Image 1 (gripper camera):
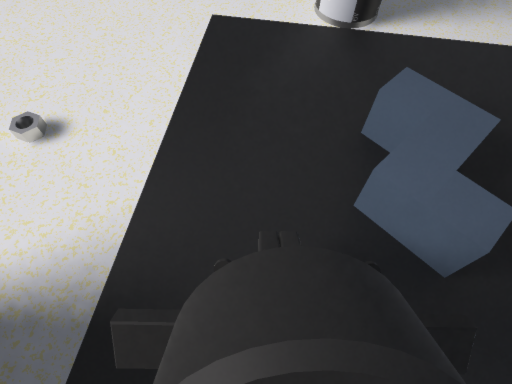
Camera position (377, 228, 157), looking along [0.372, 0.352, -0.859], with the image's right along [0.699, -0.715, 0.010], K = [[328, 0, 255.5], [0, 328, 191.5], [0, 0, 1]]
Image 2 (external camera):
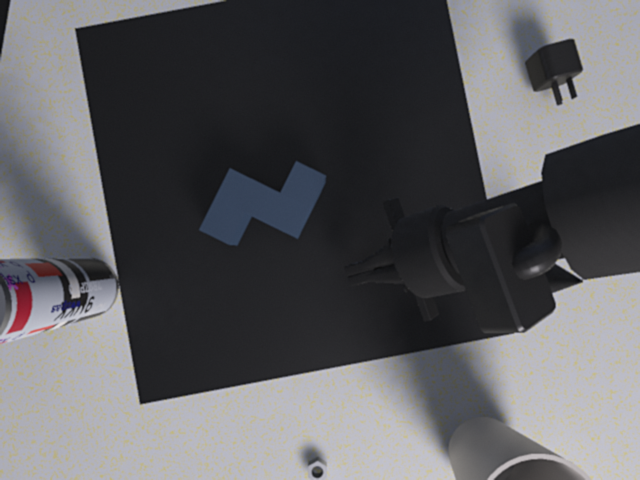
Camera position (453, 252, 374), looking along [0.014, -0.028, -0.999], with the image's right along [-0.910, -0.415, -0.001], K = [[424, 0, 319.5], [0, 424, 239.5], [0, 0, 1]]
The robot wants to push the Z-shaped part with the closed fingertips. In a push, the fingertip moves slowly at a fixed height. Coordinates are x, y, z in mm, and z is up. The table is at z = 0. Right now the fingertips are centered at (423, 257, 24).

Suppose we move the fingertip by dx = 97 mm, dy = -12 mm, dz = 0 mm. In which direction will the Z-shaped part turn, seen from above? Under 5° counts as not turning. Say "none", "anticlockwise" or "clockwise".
clockwise

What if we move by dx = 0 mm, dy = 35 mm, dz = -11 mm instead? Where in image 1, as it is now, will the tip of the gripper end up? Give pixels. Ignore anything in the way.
(224, 205)

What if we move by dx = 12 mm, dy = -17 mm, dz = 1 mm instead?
(326, 248)

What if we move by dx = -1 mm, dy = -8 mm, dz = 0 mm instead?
(290, 258)

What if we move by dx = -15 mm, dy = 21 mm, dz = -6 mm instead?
(220, 239)
